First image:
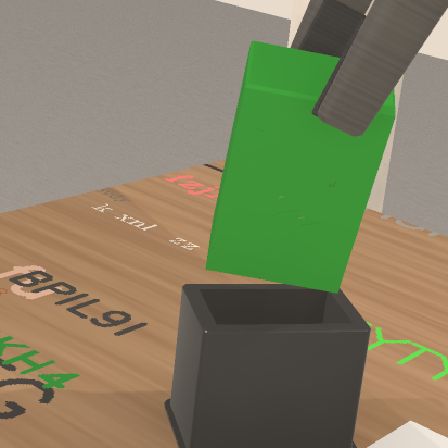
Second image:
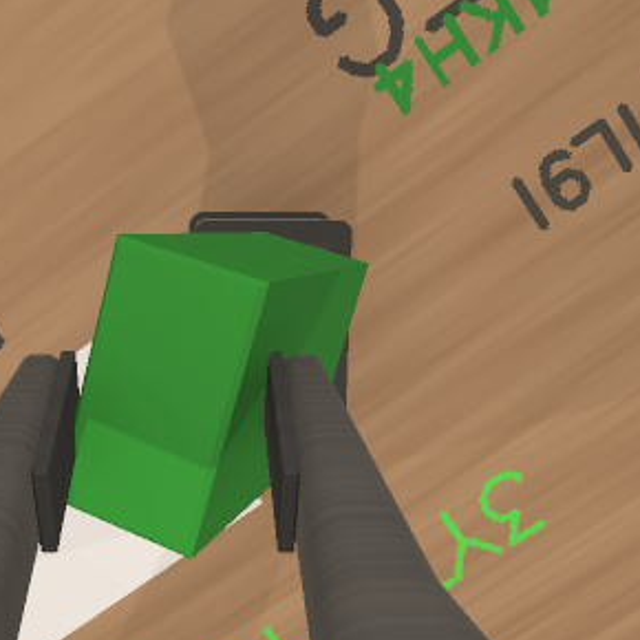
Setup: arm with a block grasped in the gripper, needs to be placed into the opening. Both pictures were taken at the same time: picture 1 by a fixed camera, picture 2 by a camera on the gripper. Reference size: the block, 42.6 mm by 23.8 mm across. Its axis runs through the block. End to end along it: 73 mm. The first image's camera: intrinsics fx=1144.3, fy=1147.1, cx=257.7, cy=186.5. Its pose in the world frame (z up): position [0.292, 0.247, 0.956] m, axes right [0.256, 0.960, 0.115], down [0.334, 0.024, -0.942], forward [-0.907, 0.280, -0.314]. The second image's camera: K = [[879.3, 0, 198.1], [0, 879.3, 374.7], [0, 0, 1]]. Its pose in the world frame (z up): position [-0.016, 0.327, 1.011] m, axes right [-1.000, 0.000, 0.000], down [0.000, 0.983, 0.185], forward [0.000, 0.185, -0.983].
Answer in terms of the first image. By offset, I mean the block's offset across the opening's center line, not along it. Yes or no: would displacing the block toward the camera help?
Yes
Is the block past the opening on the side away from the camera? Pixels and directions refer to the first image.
Yes
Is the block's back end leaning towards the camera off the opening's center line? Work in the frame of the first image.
yes
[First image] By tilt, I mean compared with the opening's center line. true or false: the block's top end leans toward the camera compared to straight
true
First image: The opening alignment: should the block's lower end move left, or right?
right
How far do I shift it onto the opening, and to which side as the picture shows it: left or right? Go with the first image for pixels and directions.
2.5 mm to the right
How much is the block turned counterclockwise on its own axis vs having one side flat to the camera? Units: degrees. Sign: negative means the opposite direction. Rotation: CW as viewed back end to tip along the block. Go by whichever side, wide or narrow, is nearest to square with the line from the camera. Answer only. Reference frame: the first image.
7.1
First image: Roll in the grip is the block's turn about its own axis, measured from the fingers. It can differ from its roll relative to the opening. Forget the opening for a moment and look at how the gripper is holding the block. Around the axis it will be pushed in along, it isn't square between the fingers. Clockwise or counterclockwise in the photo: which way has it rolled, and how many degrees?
clockwise, 15.7 degrees
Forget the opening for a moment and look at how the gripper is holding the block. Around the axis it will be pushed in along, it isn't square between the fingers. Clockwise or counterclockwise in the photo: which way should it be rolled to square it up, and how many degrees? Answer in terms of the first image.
counterclockwise, 15.7 degrees
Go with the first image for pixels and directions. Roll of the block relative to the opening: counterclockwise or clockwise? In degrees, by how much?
clockwise, 15.4°
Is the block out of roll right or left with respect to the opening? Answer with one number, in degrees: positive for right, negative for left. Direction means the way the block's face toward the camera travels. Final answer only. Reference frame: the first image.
-15.4
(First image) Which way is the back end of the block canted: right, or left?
It's canted right.
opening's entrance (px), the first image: (274, 306)
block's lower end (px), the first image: (273, 257)
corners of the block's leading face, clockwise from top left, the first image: (214, 224), (335, 246), (334, 292), (208, 269)
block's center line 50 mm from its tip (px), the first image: (305, 137)
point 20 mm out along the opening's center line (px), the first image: (282, 249)
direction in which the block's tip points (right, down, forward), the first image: [-0.18, 0.75, 0.63]
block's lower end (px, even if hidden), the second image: (289, 341)
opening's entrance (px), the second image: (271, 338)
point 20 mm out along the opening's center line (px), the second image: (279, 352)
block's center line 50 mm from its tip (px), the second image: (207, 376)
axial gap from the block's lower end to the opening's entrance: 16.0 mm
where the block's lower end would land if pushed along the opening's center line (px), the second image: (282, 331)
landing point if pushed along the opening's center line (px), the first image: (267, 302)
